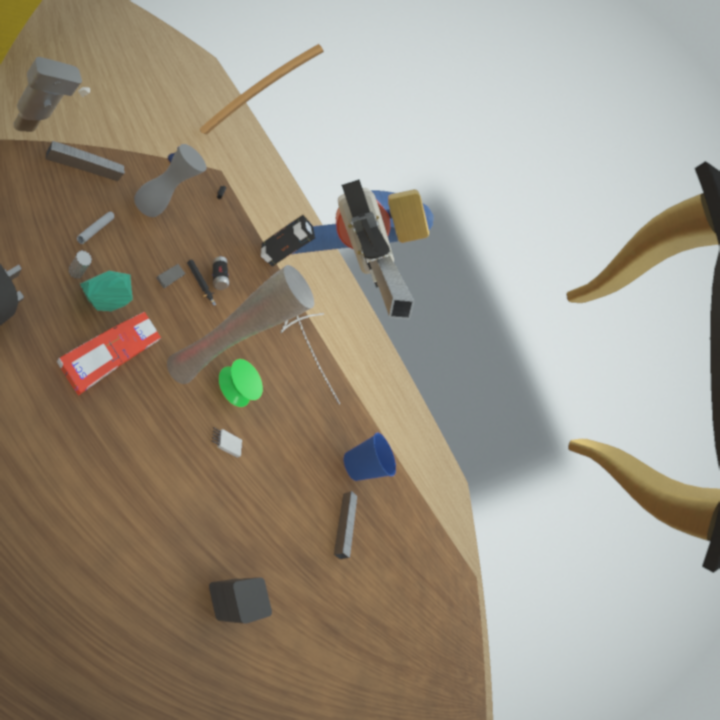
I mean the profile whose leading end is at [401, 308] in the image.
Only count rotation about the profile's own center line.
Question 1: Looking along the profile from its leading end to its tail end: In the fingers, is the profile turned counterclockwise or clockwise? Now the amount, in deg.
26 degrees clockwise
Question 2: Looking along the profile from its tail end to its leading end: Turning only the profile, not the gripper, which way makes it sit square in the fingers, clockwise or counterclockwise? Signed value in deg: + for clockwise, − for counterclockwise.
+26
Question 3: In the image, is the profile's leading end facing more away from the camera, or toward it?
toward
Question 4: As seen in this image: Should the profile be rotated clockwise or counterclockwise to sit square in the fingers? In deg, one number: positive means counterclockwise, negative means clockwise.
+26
